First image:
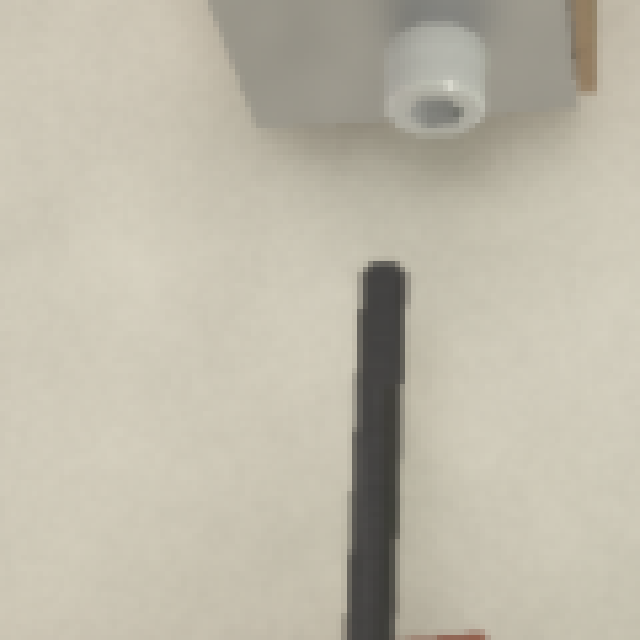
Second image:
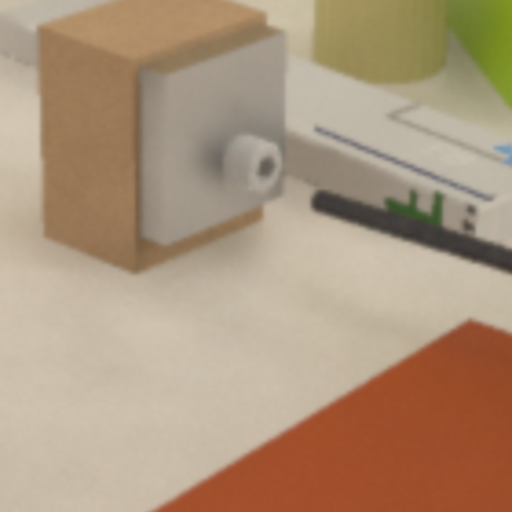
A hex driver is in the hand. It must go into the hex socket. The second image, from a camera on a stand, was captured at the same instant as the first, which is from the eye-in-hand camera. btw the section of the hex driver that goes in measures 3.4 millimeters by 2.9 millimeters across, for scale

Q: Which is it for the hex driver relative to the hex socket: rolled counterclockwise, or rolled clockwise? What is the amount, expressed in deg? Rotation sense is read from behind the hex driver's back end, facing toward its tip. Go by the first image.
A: Unclear from this view: probably between 17 degrees clockwise and 21 degrees counterclockwise. I'd look again from closer, or from another side.
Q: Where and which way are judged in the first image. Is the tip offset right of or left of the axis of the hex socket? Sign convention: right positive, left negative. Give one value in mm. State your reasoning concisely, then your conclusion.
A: Tip at [384, 270], hex socket at [435, 113]
Gap along the axis ≈ 12.4 mm
Pushed straight in, it lands at [389, 116]
Its miss has a component of 45.9 px left
Scale that way ≈ 13.82 px/mm
Offset = 45.9 / 13.82 = 3.3 mm
Final answer: -3.3
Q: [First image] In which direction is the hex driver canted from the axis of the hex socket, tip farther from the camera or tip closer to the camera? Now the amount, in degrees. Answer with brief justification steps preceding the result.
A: If it were straight, the hex driver would be seen about 62° from end-on
It's seen about 59° from end-on
Its back end leans 62 - 59 = 3° closer to the camera, so its tip points farther from the camera
Final answer: 3 degrees farther
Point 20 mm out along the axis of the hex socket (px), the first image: [428, 365]
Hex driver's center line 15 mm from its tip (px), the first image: [376, 462]
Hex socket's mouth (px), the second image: [266, 168]
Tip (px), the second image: [316, 200]
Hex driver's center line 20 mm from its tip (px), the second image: [428, 235]
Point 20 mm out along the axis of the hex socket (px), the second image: [373, 209]
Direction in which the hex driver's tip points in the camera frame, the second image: [-0.78, -0.32, 0.53]
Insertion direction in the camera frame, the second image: [-0.78, -0.37, 0.51]
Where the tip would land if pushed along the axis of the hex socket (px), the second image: [250, 175]
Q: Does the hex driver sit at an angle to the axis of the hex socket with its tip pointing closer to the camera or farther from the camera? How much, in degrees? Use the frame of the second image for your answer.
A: 1 degree farther
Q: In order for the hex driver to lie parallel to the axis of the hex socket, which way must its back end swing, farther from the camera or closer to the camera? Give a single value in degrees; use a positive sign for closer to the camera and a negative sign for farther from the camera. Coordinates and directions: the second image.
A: -1
